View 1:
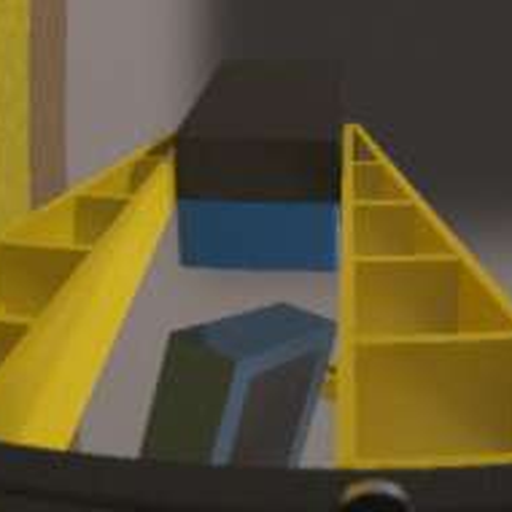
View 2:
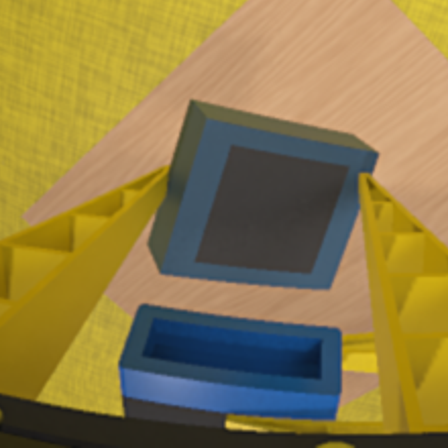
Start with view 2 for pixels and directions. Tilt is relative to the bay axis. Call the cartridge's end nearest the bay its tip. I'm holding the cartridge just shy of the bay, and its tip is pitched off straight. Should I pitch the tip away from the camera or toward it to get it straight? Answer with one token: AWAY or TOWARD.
AWAY
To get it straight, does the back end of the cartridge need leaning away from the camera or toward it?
Toward the camera
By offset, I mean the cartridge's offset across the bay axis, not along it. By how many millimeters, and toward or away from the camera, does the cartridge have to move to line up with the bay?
3 mm toward the camera.
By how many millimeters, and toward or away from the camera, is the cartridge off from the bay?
3 mm away from the camera.
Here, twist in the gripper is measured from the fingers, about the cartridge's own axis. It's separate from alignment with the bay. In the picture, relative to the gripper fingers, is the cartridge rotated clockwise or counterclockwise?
It's rotated counterclockwise.
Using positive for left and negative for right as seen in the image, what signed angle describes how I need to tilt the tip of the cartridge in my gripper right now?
-13°
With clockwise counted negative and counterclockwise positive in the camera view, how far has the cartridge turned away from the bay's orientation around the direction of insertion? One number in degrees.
+24°
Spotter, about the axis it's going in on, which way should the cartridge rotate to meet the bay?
Clockwise
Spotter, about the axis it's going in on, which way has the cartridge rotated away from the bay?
Counterclockwise
